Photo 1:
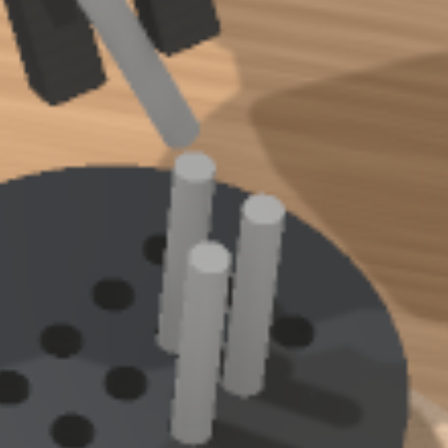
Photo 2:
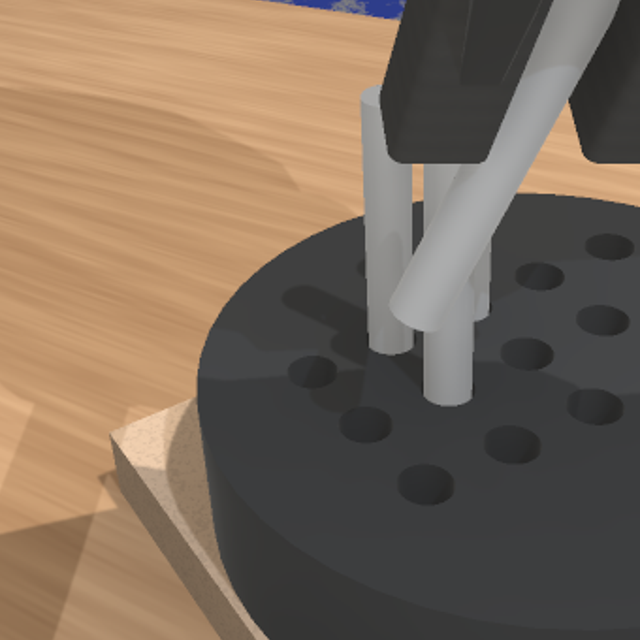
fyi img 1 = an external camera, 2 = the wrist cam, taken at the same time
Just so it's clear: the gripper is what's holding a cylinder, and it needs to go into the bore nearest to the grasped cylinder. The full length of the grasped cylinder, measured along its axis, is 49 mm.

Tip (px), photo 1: (181, 131)
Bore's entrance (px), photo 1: (164, 249)
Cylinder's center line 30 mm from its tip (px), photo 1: (120, 30)
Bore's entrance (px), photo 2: (425, 484)
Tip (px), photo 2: (415, 314)
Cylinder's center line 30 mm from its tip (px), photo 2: (541, 79)
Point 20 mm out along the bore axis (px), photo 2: (425, 359)
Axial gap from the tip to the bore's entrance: 26.8 mm
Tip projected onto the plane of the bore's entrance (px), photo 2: (416, 486)
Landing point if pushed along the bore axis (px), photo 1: (169, 246)
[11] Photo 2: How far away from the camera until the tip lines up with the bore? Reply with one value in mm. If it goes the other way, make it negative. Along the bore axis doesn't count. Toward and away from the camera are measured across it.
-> 0.4
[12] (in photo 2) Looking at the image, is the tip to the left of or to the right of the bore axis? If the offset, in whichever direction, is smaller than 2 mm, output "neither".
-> neither
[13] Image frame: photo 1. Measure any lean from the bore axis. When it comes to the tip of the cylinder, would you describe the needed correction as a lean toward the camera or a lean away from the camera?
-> Toward
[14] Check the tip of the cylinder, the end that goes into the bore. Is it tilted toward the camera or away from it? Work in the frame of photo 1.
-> Away from it
